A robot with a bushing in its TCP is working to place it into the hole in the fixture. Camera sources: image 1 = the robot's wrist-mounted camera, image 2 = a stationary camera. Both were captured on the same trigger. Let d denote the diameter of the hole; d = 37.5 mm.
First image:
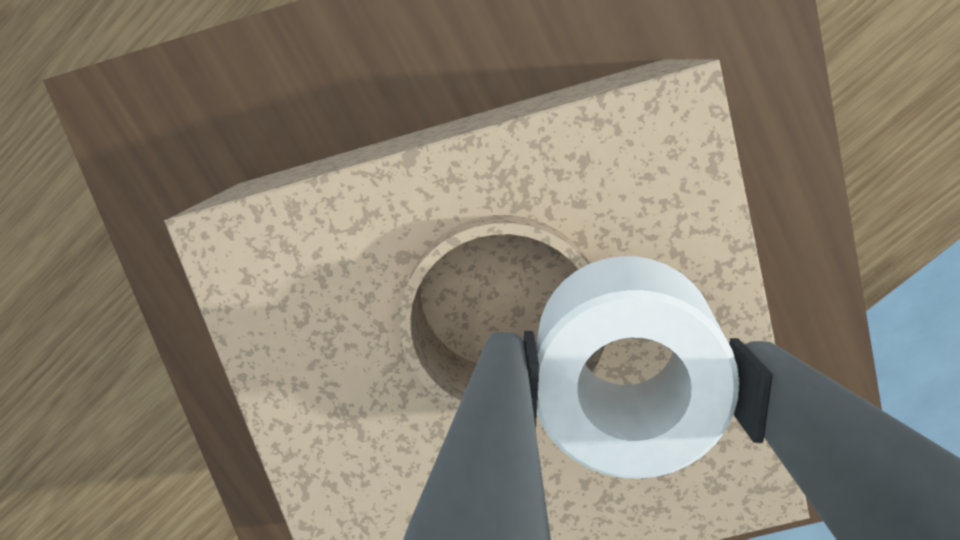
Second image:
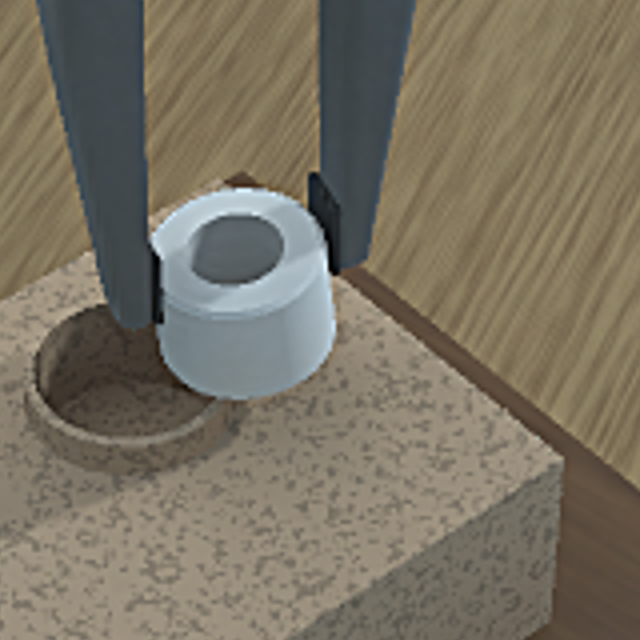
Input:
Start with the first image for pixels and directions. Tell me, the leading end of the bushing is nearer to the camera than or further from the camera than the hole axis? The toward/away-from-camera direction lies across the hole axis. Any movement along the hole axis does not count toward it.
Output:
further

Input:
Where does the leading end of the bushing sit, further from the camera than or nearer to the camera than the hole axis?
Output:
further

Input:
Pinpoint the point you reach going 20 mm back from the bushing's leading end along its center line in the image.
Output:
[632, 381]

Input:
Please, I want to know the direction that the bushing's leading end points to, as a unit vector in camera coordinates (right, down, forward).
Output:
[0.12, -0.26, 0.96]

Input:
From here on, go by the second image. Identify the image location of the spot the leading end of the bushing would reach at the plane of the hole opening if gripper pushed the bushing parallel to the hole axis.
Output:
[247, 339]

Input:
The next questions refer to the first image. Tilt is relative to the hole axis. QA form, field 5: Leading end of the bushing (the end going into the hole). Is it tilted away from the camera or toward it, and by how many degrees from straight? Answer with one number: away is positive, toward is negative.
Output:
2°

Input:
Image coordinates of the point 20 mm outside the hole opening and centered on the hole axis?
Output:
[505, 363]

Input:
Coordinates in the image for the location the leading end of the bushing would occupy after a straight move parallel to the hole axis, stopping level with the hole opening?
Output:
[623, 337]

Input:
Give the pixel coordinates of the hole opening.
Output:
[503, 325]

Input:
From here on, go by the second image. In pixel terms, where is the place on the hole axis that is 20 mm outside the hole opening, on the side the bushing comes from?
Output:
[126, 294]

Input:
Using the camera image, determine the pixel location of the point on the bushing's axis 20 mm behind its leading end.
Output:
[236, 262]

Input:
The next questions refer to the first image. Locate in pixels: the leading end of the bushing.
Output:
[625, 340]

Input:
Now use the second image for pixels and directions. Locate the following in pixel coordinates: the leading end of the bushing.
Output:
[247, 332]

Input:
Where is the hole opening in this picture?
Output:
[129, 367]

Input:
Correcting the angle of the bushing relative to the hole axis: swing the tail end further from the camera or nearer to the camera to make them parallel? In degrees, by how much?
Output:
further, 2°

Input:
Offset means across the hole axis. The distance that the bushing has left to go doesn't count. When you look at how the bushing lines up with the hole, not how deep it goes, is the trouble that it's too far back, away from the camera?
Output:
Yes

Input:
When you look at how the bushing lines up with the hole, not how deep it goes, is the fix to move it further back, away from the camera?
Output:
No
